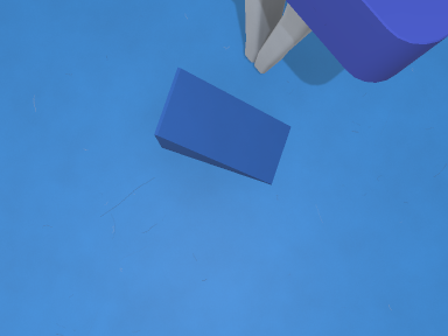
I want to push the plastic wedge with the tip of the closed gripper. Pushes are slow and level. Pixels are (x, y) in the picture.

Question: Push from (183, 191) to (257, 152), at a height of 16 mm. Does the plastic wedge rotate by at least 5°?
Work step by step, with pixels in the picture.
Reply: In the picture, it goes mostly right.
The center of mass is at (210, 127).
The push's line passes below the center of mass.
Pushing right, below the center of mass, turns it counterclockwise.
Answer: Yes
